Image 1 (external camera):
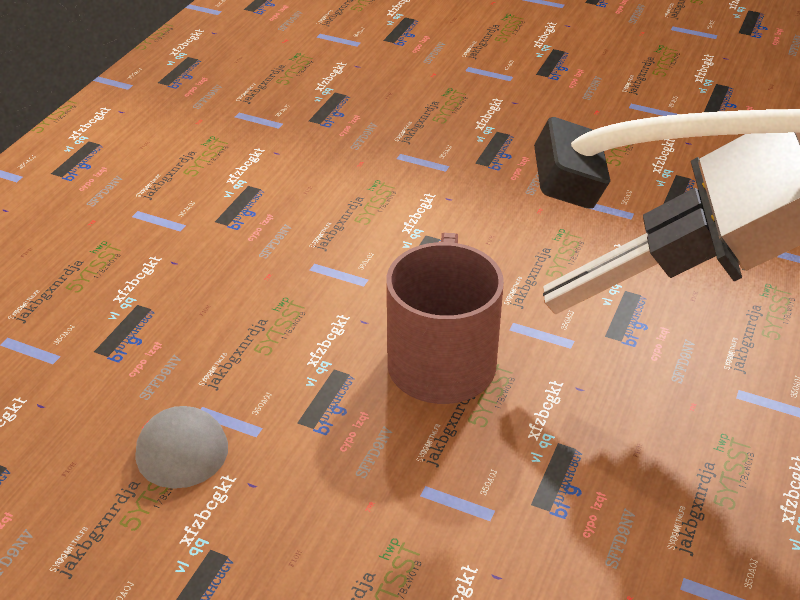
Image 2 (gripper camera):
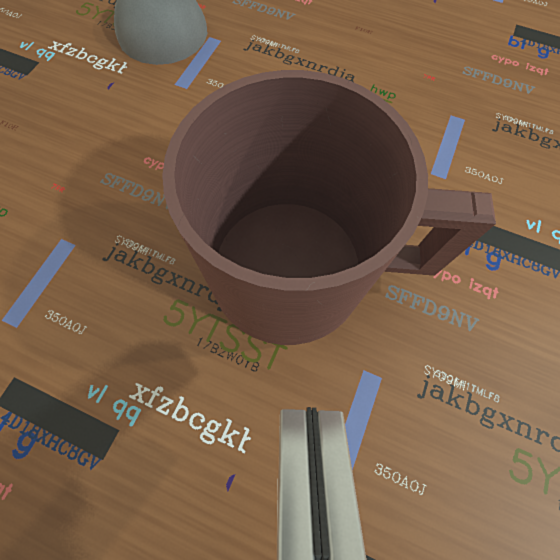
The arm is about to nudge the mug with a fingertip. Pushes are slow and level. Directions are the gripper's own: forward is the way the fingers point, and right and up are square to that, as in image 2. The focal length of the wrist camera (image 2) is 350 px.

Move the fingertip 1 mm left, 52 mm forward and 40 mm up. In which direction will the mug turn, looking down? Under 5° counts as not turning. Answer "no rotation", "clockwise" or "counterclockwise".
no rotation

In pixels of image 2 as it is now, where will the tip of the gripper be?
(306, 223)

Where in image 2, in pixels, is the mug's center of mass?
(303, 239)

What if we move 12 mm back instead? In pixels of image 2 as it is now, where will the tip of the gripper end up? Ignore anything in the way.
(312, 463)
